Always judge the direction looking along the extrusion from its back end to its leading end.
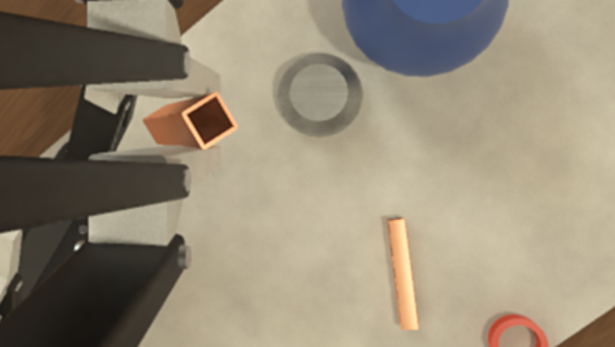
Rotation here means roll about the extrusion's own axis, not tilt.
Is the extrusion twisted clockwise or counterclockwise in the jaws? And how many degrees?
31 degrees counterclockwise
